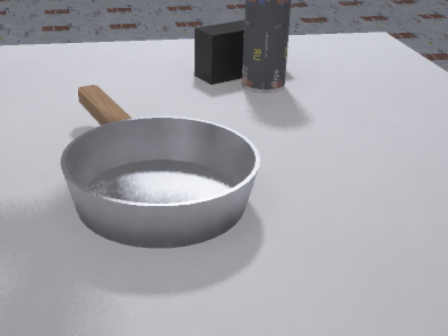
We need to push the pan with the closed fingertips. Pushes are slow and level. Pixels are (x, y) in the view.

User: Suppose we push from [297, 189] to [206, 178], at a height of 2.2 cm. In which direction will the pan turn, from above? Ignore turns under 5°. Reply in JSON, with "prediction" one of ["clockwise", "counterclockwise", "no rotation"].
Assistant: {"prediction": "no rotation"}
